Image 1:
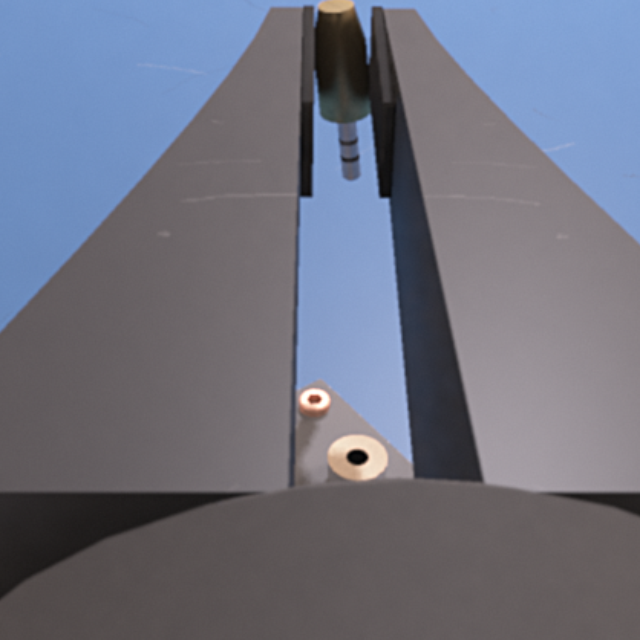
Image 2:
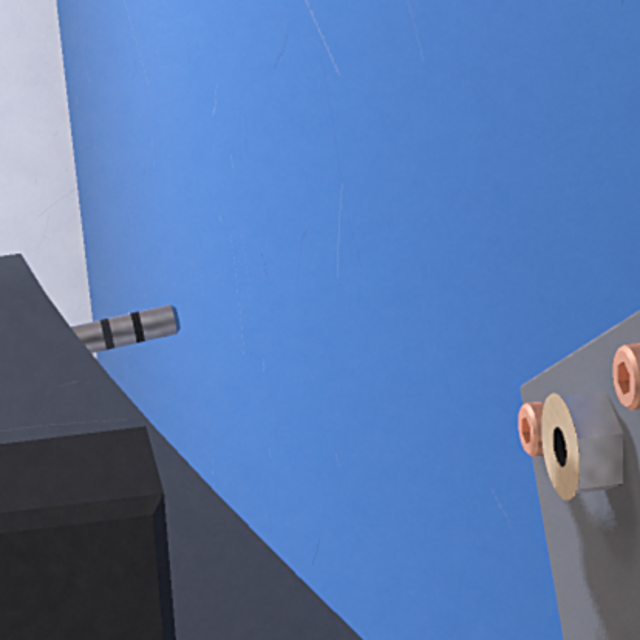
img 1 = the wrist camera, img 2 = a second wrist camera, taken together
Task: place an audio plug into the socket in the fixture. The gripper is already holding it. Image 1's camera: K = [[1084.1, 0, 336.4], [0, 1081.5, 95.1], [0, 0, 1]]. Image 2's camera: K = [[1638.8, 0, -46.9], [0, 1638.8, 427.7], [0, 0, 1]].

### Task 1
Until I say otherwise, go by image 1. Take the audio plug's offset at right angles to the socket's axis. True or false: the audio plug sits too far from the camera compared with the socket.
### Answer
True
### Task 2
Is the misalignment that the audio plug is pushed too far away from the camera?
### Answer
Yes
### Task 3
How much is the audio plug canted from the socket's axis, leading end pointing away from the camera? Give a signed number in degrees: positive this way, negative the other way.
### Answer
0.6
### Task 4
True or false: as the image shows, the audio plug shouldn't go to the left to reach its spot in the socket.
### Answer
True
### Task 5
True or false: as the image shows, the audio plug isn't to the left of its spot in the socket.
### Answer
False
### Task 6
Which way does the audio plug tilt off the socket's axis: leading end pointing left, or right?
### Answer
Right
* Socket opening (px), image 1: (357, 457)
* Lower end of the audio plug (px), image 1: (351, 177)
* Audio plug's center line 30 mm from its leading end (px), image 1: (338, 28)
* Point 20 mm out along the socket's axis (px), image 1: (361, 362)
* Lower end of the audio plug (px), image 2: (178, 318)
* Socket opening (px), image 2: (560, 446)
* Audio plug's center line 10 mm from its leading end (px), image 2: (91, 337)
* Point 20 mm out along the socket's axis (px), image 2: (339, 473)
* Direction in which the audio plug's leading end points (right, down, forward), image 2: [0.97, -0.22, -0.09]
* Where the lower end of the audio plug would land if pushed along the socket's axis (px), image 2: (436, 285)
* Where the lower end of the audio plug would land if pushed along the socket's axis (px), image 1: (347, 304)
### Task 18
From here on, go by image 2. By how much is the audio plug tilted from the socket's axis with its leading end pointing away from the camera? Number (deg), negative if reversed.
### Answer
-2.5
